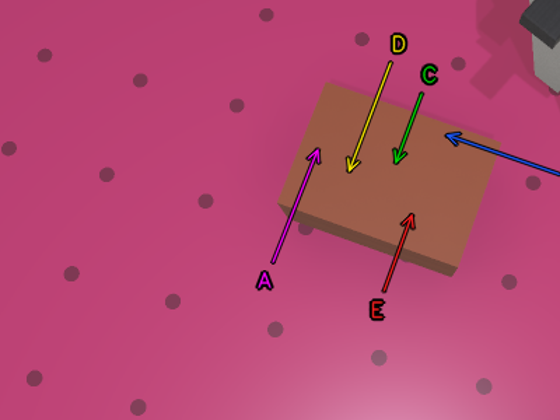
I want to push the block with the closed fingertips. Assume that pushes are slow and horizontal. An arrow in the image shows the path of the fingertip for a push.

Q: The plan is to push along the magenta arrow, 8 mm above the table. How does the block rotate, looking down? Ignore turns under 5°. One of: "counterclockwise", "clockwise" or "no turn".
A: clockwise
